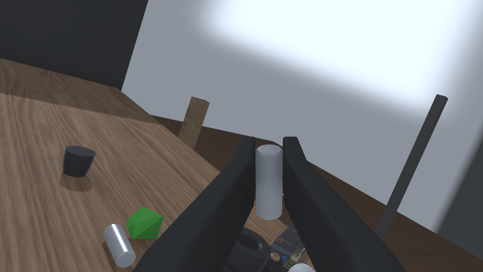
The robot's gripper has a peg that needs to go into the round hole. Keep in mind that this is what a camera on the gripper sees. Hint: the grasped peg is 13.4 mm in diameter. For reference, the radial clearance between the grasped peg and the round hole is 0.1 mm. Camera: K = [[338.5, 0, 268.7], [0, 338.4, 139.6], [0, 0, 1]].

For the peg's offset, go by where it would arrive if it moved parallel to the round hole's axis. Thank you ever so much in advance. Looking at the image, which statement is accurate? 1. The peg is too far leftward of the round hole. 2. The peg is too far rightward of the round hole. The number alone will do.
2

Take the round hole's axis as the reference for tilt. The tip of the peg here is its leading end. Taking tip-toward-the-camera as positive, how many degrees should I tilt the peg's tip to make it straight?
17 degrees

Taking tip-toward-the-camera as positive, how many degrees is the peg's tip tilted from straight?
-17 degrees

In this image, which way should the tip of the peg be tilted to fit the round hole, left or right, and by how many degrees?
Left, 24 degrees

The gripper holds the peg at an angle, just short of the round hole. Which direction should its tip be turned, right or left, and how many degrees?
Left, 24 degrees

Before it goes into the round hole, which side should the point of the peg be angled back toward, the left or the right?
It should be angled back toward the left.
